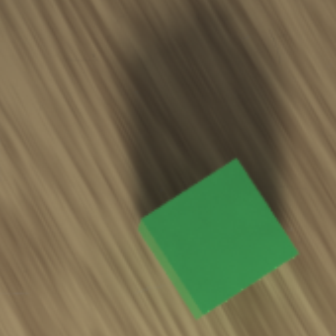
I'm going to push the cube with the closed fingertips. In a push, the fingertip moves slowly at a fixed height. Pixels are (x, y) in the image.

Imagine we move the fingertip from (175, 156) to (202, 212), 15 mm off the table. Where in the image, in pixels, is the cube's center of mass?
(215, 241)

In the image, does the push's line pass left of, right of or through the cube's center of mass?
Through it

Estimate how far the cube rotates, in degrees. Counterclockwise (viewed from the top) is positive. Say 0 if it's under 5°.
0
